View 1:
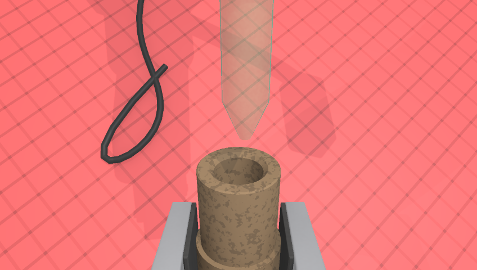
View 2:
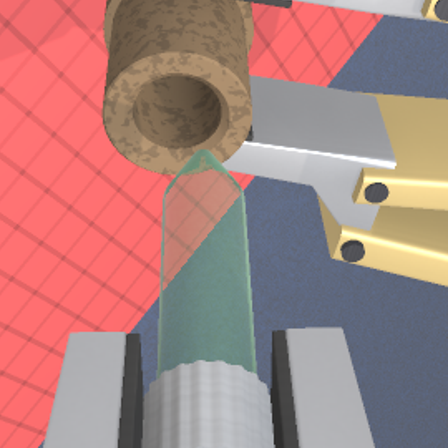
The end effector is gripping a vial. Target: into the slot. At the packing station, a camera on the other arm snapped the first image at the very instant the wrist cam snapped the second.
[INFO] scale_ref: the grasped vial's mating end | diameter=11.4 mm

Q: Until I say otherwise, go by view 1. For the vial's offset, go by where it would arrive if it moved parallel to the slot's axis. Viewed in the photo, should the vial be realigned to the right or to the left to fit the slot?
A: Left
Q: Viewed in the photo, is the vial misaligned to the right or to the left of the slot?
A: Right
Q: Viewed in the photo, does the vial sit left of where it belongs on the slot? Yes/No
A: No
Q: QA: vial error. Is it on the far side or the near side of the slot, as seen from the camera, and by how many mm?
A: Near side, 3.6 mm
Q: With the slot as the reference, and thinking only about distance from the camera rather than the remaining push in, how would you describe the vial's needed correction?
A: Further from the camera
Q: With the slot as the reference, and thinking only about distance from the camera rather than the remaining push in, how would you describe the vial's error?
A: Closer to the camera than the target
